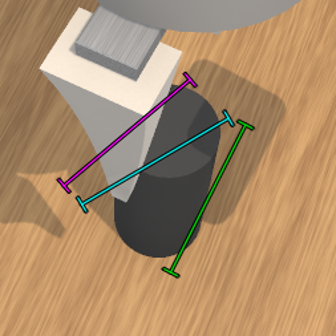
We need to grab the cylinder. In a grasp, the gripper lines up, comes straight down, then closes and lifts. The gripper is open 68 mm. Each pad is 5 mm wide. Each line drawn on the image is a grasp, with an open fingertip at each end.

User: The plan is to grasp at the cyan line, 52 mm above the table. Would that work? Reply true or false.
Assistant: true
